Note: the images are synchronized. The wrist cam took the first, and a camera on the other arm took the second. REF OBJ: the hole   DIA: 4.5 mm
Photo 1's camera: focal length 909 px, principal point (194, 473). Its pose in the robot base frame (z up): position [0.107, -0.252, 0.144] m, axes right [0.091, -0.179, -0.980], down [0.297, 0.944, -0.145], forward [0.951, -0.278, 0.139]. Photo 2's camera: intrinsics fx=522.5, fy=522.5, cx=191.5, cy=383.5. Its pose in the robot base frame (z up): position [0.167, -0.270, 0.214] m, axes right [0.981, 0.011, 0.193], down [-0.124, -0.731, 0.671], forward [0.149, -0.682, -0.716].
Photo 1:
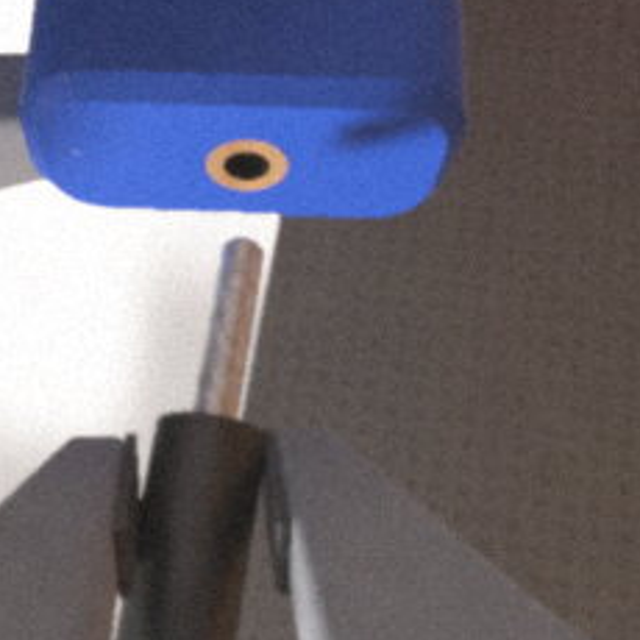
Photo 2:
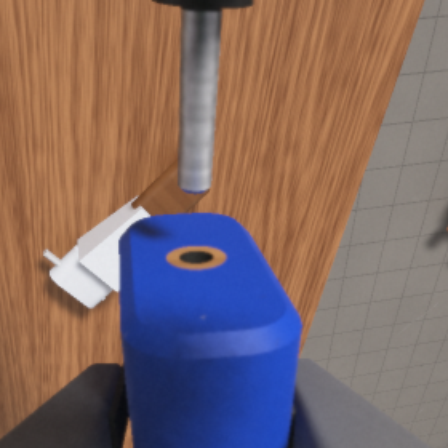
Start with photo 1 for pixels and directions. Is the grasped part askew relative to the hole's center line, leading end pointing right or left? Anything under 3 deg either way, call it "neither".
right
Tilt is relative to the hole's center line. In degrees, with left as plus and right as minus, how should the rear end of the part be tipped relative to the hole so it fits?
-7.0°
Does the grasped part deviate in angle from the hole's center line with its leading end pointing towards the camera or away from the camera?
towards
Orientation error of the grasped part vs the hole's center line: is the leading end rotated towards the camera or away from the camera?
towards
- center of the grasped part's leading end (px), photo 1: (244, 244)
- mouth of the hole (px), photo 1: (246, 166)
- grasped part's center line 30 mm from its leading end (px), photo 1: (188, 568)
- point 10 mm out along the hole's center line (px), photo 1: (243, 260)
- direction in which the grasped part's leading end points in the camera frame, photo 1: [0.17, -0.95, 0.25]
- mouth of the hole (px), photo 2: (196, 257)
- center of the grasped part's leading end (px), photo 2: (194, 189)
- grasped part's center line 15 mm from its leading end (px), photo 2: (200, 38)
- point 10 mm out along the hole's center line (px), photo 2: (195, 175)
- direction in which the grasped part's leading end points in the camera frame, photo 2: [-0.04, 0.74, 0.67]
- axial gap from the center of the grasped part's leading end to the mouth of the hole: 8.4 mm
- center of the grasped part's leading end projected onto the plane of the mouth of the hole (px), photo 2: (194, 257)
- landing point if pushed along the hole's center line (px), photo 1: (247, 164)
